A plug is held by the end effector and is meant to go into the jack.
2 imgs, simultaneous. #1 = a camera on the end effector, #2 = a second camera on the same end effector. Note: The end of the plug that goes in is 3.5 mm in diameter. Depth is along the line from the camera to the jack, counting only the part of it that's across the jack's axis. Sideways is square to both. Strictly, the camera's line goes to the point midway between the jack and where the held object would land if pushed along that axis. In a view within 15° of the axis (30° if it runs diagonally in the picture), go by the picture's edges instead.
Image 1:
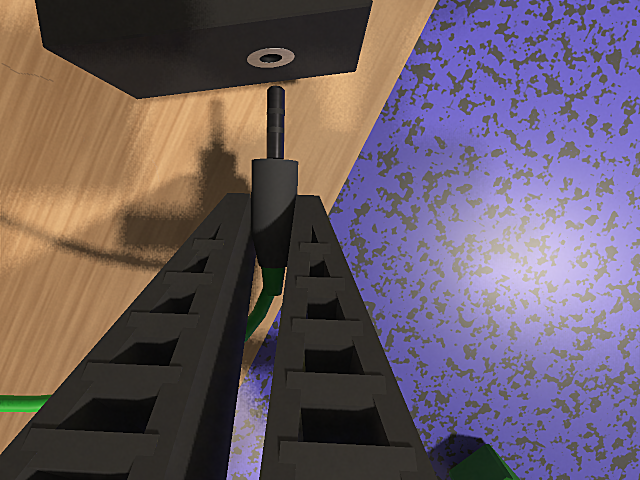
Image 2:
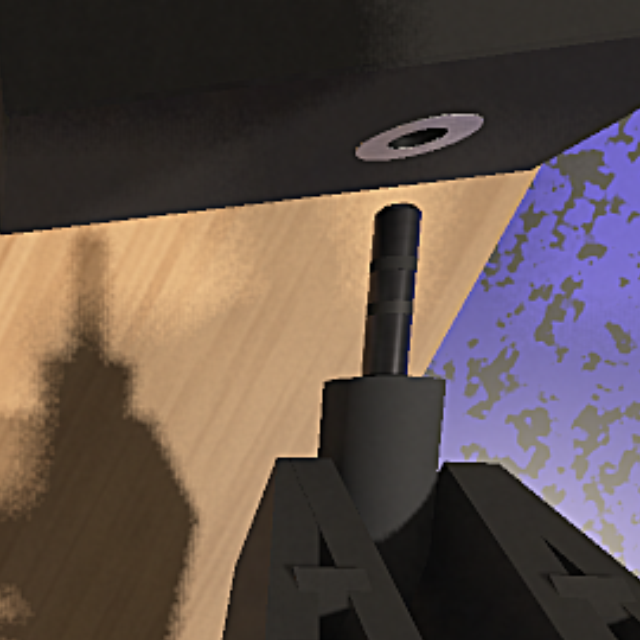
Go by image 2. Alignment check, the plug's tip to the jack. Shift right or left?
right
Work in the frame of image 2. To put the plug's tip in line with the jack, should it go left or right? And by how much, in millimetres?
right, 1.6 mm
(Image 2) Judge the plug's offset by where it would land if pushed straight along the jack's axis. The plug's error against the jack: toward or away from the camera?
Away
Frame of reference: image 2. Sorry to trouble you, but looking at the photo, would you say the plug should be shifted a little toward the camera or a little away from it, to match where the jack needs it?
toward
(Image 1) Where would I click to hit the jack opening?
(270, 58)
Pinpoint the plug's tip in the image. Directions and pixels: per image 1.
(276, 87)
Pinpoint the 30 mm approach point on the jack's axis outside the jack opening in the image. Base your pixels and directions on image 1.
(289, 221)
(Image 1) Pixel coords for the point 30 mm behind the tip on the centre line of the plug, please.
(273, 240)
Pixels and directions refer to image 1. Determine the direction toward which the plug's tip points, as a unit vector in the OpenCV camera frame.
[0.03, -0.99, -0.12]
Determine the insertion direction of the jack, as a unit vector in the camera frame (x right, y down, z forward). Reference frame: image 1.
[-0.11, -0.99, -0.10]
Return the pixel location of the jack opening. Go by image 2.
(417, 138)
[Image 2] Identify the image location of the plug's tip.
(398, 207)
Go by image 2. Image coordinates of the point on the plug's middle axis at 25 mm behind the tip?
(371, 513)
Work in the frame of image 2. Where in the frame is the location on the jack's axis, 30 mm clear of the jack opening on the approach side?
(437, 524)
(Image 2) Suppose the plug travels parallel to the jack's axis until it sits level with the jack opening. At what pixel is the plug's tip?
(395, 155)
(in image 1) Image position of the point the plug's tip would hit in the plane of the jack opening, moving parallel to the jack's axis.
(273, 65)
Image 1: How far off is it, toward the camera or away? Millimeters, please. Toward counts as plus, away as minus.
-3.6 mm
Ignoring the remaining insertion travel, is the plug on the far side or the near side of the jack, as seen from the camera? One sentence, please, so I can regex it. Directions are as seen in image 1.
It is on the far side.
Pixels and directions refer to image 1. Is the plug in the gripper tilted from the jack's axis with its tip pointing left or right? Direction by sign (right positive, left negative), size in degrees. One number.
8
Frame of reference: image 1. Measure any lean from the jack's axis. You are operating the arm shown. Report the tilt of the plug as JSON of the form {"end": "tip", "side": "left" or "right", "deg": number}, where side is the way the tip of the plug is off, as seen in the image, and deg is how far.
{"end": "tip", "side": "right", "deg": 8}
